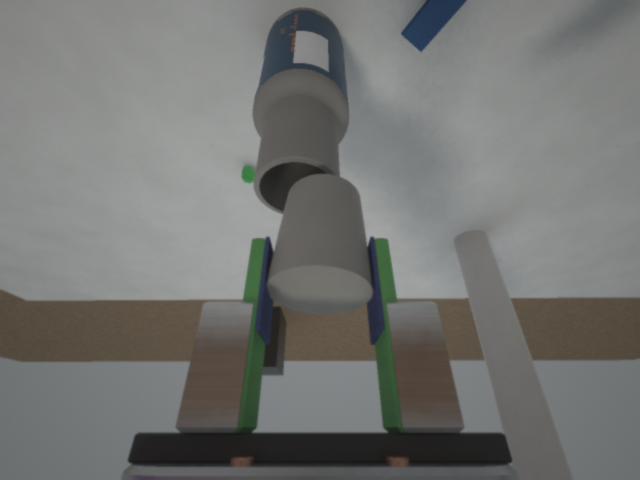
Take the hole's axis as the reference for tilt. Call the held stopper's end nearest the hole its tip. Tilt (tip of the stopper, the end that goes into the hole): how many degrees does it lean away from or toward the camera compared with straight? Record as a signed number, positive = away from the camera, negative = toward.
3°
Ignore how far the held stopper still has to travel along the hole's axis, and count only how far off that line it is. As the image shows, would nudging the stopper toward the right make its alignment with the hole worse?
Yes
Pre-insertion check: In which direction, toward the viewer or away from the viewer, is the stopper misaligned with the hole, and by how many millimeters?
Toward the viewer, 4.2 mm
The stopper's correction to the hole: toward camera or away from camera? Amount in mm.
Away from camera, 4.2 mm.
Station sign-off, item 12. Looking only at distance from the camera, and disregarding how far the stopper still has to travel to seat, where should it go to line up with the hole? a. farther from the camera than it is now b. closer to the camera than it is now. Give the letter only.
a
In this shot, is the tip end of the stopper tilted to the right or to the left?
It's tilted to the right.
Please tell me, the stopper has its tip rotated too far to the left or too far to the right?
Too far to the right.
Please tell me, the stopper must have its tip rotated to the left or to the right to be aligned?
To the left.
